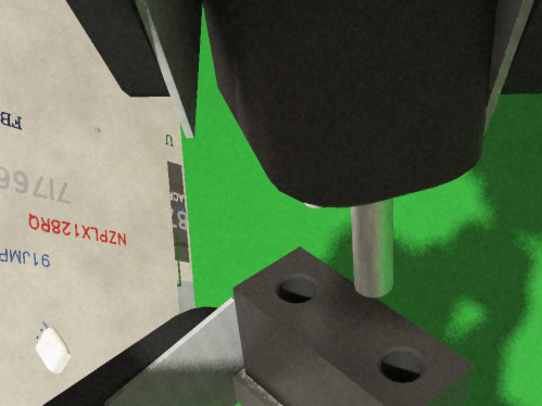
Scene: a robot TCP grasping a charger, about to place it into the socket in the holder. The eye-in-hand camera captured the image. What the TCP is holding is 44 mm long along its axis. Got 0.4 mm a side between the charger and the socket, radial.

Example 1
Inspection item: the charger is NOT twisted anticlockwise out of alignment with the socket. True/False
True
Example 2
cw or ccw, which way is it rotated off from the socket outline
cw
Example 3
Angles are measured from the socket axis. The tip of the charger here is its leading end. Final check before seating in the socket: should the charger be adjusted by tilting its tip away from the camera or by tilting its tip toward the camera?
It should be adjusted by tilting its tip 2° away from the camera.
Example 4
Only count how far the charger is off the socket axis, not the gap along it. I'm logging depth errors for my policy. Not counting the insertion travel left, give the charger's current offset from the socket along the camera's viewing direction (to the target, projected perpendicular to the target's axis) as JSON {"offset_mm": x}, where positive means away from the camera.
{"offset_mm": 5}
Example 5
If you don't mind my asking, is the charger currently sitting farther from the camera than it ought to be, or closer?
farther
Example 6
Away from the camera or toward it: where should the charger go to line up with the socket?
Toward it
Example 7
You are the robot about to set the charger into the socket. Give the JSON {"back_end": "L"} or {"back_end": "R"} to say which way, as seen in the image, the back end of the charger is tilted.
{"back_end": "L"}
